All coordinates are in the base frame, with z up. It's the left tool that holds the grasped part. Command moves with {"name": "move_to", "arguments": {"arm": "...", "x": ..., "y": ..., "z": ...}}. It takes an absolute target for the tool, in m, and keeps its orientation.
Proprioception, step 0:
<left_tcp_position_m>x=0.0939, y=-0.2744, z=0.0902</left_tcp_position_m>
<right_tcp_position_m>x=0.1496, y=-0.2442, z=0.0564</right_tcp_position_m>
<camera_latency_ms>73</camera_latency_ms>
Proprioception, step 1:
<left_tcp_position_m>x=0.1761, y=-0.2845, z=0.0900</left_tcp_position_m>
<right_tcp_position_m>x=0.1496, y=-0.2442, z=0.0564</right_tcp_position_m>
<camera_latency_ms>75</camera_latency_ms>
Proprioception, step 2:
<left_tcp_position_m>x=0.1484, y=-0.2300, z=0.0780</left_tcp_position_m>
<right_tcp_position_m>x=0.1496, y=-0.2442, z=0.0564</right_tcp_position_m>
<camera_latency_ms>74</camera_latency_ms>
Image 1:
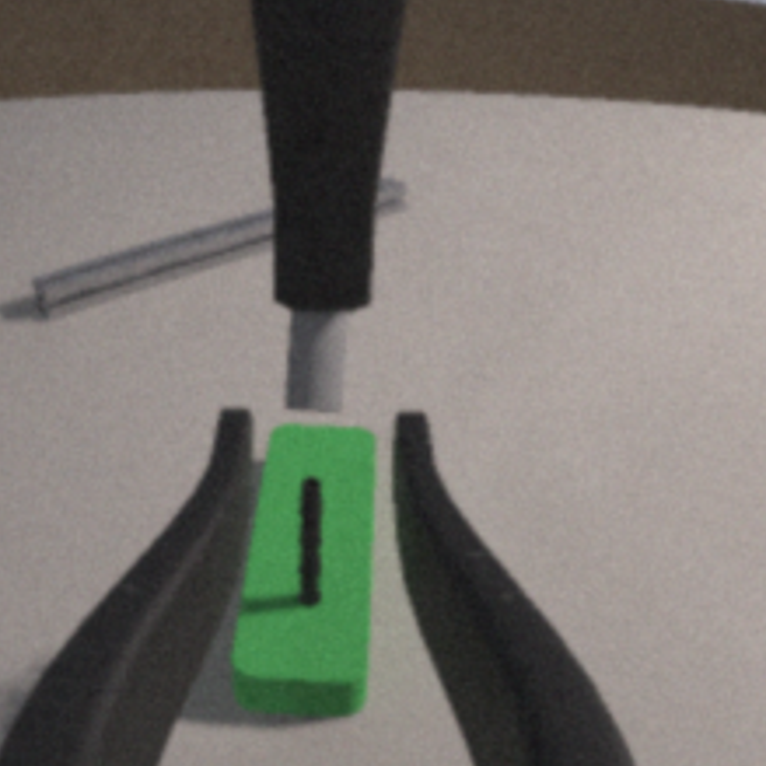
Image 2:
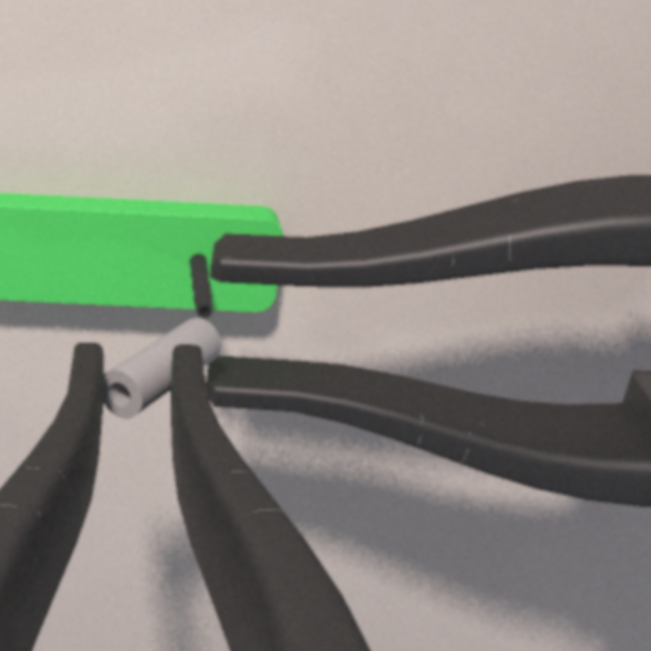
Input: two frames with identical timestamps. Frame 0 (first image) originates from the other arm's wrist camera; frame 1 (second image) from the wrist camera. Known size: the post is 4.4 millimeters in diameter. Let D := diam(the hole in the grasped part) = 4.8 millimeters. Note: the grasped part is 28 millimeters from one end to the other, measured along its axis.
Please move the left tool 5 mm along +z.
{"name": "move_to", "arguments": {"arm": "left", "x": 0.1484, "y": -0.2300, "z": 0.0830}}
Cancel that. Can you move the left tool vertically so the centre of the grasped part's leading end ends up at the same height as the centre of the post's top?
{"name": "move_to", "arguments": {"arm": "left", "x": 0.1484, "y": -0.2300, "z": 0.0647}}
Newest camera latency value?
74 ms
